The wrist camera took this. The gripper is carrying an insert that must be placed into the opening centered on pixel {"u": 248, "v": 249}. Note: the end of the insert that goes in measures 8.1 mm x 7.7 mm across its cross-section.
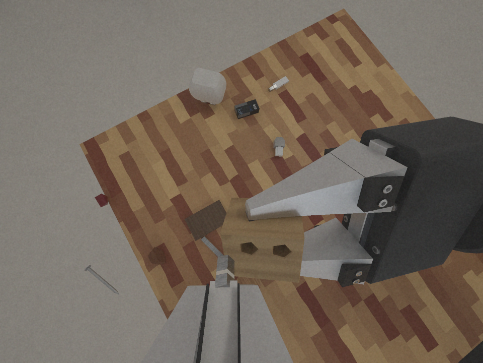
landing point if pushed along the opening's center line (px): [230, 242]
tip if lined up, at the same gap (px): [245, 267]
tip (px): [225, 260]
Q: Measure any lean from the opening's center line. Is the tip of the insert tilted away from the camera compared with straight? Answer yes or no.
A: yes
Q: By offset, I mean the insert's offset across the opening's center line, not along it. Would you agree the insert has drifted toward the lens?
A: Yes
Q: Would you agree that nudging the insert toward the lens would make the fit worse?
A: Yes
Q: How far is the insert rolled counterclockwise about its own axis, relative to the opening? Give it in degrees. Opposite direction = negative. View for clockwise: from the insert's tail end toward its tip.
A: -5
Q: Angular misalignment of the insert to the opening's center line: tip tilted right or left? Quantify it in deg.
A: 9 degrees left
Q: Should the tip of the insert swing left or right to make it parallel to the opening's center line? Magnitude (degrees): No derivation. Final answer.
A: 9 degrees right
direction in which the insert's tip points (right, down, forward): [-0.02, -0.49, 0.87]
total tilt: 10 degrees
